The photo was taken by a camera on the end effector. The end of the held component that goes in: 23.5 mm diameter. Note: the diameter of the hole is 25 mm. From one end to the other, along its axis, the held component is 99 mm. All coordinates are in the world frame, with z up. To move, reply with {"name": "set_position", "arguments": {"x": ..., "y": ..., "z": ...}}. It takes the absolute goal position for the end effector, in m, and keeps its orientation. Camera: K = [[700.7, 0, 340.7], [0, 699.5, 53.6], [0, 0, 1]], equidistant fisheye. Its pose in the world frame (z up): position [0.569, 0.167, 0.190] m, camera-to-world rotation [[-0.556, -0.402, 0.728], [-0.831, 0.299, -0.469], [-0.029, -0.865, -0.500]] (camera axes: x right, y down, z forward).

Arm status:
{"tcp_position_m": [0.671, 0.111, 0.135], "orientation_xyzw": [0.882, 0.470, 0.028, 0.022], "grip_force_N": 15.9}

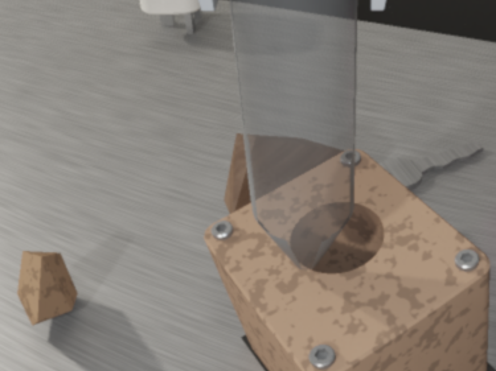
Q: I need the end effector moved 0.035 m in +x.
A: {"name": "set_position", "arguments": {"x": 0.706, "y": 0.111, "z": 0.135}}
